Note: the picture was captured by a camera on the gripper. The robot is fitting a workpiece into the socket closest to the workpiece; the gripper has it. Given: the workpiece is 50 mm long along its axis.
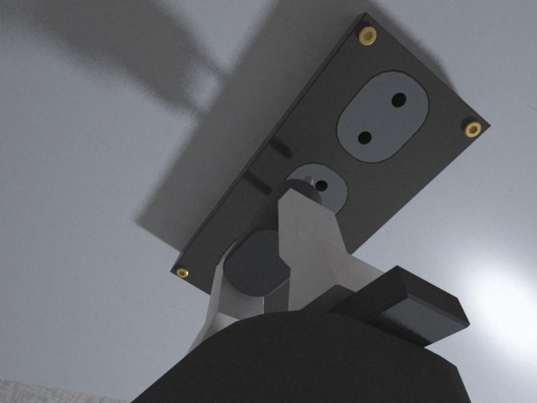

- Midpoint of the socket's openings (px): x=307, y=200
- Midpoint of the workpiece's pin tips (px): x=294, y=194
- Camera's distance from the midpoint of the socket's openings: 15.3 cm
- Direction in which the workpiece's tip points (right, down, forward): [0.28, -0.47, 0.84]
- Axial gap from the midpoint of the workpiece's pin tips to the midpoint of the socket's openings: 5 mm
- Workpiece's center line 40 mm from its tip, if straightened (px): x=293, y=245
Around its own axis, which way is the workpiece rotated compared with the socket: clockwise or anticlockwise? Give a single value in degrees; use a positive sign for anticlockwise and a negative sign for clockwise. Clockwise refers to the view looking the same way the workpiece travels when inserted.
-1
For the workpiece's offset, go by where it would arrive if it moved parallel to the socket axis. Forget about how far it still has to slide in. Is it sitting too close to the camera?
Yes
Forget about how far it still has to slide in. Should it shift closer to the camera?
No
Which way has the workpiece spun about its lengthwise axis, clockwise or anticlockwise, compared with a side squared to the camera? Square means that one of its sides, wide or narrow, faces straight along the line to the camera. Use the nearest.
Clockwise
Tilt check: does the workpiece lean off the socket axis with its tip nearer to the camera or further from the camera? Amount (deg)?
Nearer, 2 deg
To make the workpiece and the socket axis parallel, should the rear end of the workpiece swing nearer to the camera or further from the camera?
Nearer
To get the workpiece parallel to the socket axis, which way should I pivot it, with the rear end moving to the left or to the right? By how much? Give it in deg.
Right, 12 deg
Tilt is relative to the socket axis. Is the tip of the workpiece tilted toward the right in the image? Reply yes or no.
yes
